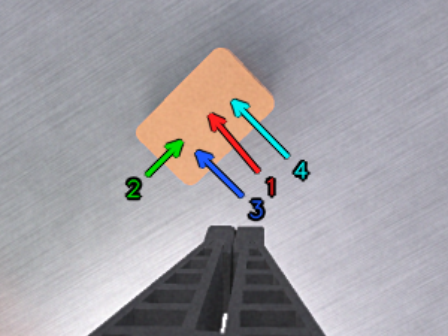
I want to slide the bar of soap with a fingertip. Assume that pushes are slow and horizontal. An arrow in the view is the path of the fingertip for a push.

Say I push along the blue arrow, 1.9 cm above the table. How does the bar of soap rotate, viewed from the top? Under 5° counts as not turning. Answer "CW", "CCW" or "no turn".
CW
